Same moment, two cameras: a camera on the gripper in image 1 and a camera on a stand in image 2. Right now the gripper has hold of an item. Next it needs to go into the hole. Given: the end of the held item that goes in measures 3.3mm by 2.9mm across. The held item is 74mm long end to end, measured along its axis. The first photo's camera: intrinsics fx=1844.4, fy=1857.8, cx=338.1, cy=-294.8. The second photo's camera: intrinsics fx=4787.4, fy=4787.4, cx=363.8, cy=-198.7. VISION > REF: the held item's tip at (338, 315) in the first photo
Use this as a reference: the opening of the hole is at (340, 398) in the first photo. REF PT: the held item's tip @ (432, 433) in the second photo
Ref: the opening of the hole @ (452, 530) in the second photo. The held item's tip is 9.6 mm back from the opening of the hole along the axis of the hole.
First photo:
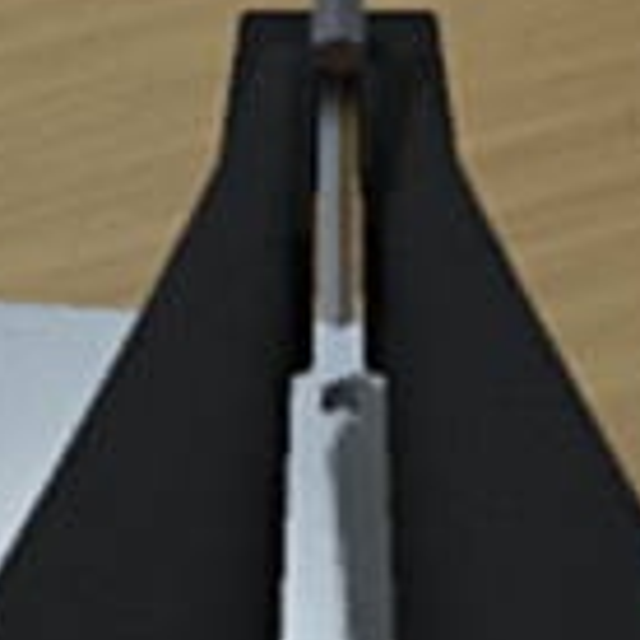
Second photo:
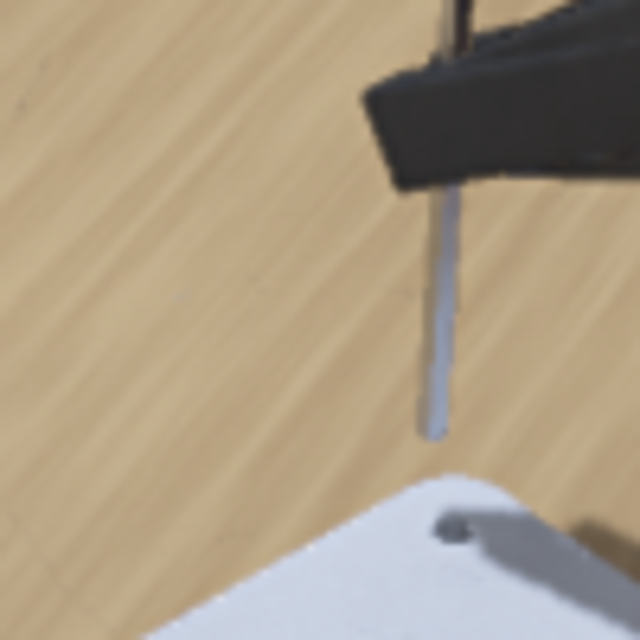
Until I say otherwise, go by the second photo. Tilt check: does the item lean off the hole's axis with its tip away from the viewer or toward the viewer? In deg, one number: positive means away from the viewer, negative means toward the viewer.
-3
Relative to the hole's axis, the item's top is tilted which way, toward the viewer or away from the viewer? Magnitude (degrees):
away, 3°
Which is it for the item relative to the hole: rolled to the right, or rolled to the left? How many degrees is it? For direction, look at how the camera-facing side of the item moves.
Hard to tell from this view: somewhere between 7° left and 24° right. A closer look or another angle would help.
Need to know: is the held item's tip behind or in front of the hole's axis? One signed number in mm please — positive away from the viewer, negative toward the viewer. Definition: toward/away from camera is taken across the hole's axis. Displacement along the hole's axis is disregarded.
2
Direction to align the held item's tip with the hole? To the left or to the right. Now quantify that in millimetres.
right, 3 mm
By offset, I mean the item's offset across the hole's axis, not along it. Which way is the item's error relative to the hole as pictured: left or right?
Left
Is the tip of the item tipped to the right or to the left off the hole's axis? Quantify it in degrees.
right, 1°
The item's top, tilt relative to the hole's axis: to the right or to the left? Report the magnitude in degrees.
left, 1°
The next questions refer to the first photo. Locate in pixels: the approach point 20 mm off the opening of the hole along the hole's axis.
(334, 296)
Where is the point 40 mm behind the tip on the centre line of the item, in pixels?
(338, 45)
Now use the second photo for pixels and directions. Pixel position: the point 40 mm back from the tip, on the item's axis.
(454, 67)
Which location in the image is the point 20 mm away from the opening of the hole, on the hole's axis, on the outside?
(468, 361)
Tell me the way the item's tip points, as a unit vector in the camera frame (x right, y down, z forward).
[-0.04, 0.89, 0.46]
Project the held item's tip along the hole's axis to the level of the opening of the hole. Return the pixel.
(424, 513)
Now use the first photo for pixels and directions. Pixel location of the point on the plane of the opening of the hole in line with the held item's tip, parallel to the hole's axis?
(341, 362)
